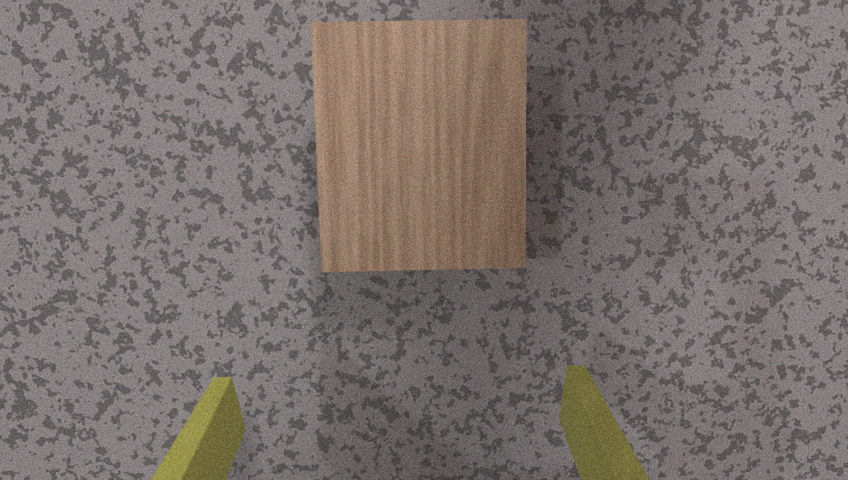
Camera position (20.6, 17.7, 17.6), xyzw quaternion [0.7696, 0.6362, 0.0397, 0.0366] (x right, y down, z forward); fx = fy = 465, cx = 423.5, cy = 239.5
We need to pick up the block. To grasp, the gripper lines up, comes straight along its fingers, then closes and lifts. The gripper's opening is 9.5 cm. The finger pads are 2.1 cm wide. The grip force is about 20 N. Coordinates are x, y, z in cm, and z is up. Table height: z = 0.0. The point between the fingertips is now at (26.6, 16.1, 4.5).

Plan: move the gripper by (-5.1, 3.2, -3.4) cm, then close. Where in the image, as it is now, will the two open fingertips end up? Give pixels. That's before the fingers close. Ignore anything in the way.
(330, 208) and (597, 200)

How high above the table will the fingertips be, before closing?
1.1 cm

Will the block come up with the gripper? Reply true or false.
true
